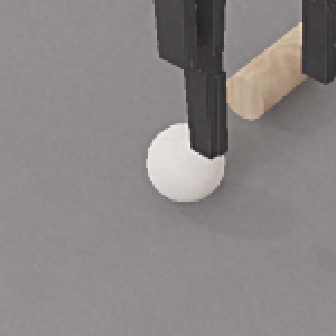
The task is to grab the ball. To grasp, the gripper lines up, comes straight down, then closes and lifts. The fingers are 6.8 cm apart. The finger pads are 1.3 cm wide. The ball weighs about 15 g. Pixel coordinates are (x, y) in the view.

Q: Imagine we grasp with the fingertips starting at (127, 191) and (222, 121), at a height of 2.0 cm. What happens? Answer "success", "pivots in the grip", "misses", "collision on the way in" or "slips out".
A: success
